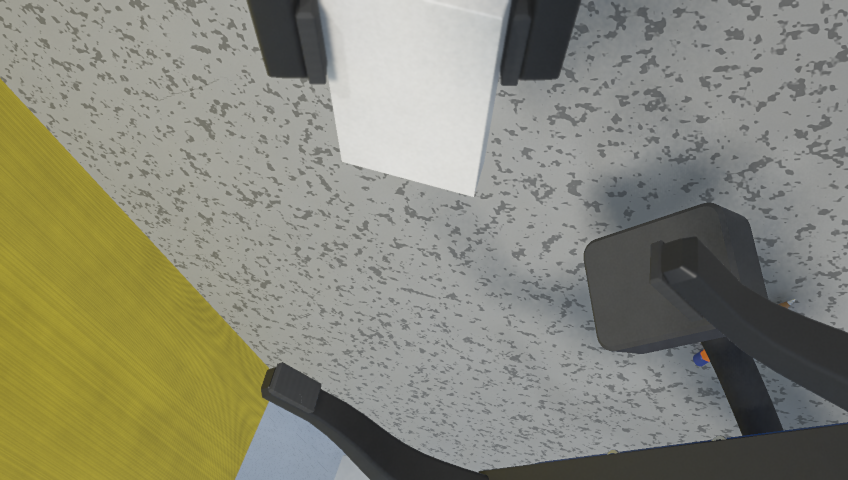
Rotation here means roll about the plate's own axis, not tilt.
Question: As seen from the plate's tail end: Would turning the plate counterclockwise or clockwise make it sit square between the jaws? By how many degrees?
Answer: Counterclockwise, 17°
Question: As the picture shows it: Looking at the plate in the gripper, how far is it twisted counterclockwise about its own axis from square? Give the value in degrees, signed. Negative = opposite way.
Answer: -17
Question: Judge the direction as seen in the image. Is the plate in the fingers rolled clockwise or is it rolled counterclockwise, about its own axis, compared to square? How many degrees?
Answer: Clockwise, 17°
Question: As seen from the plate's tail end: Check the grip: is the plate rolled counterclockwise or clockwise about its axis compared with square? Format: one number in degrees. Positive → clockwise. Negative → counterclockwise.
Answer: +17
